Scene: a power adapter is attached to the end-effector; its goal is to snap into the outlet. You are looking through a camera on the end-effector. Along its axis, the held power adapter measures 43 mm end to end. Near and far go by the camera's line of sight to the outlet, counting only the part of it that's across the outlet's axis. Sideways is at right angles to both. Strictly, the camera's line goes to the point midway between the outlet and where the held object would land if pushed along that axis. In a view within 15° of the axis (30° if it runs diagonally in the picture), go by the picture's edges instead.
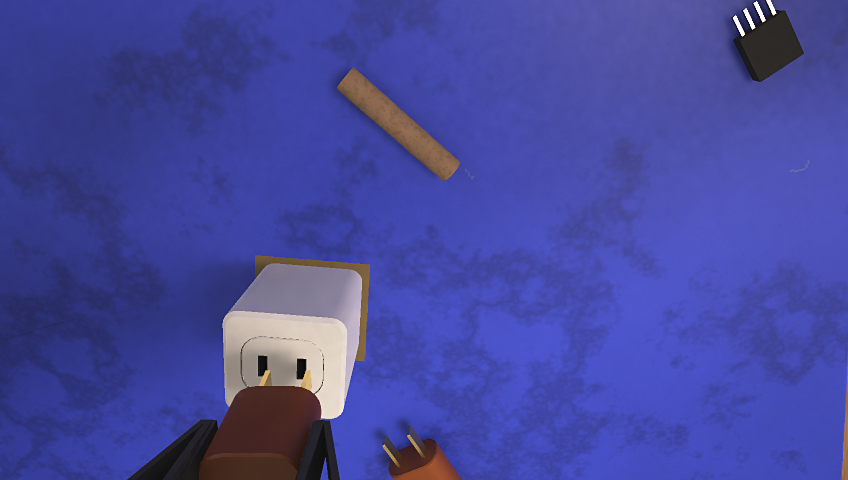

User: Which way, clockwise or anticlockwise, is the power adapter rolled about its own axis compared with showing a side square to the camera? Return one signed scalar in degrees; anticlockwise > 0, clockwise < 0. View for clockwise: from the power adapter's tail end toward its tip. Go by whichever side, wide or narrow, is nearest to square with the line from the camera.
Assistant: 21.9
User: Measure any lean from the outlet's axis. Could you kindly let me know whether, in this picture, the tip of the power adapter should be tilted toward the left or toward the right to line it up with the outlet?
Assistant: The tip should be tilted toward the right.
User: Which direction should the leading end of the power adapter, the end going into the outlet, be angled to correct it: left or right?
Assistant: right
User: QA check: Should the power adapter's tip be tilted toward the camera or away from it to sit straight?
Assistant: The tip should be tilted 1.7° away from the camera.
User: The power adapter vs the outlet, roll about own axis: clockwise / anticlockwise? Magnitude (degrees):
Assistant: 4.5 deg anticlockwise
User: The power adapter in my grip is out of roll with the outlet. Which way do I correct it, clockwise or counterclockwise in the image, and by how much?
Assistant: Clockwise, by 4.5°.
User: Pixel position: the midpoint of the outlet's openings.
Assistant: (282, 367)
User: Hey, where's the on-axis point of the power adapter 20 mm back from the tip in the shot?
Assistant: (273, 420)
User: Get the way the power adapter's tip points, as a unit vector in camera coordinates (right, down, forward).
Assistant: [-0.02, -0.34, 0.94]
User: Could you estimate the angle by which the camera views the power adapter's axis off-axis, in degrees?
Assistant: 36.9
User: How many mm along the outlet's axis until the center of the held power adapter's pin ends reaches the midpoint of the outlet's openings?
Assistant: 5.7 mm
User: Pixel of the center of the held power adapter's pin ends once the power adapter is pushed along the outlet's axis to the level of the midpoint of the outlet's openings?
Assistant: (293, 368)
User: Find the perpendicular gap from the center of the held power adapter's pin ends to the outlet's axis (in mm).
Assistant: 3.7
